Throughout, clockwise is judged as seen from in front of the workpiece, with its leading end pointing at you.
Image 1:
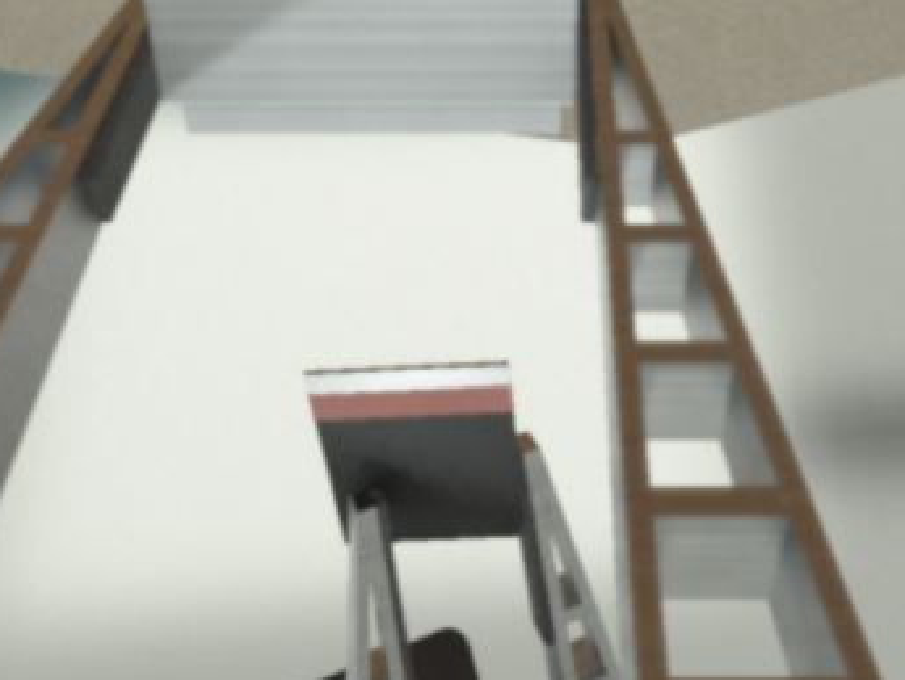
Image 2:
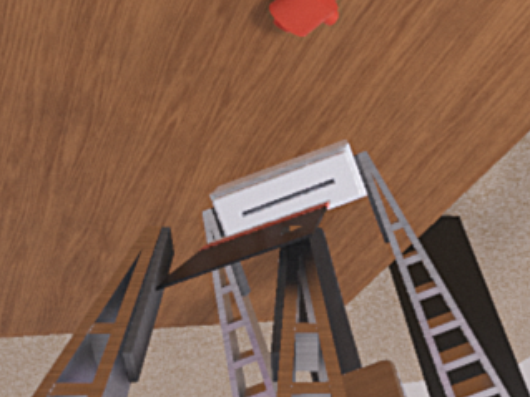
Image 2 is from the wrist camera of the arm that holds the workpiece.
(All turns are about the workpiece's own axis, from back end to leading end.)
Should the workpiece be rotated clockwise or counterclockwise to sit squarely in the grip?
Counterclockwise

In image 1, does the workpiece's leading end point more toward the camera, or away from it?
Toward
